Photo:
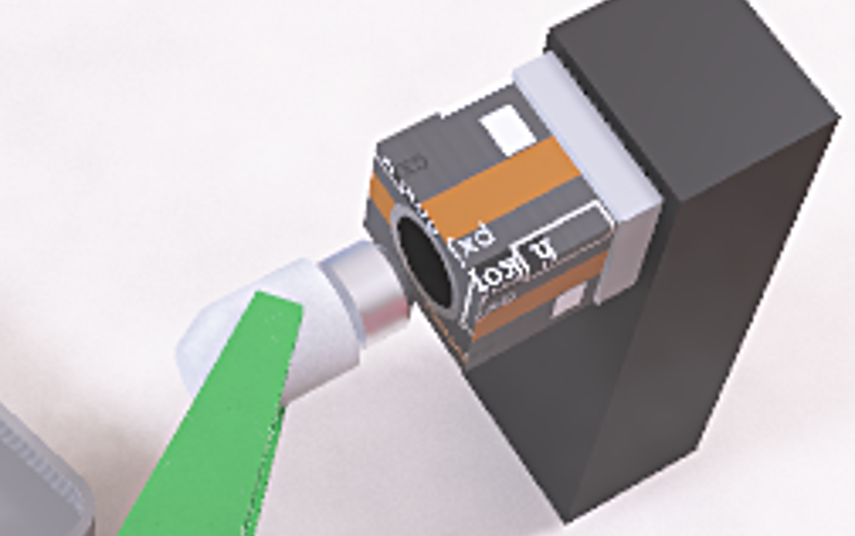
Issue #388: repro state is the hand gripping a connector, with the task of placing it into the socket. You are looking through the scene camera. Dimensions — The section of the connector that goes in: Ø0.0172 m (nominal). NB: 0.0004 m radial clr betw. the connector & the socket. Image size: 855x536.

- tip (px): (395, 277)
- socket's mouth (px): (425, 261)
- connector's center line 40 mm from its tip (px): (197, 380)
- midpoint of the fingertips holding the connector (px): (276, 333)
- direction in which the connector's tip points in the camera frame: [0.86, -0.40, 0.33]
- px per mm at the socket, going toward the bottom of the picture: 5.7
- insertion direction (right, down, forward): [0.86, -0.40, 0.33]
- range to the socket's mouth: 49.6 cm
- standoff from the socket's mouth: 6.1 mm
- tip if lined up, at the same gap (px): (395, 277)
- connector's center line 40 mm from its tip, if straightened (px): (197, 380)
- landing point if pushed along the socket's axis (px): (424, 261)
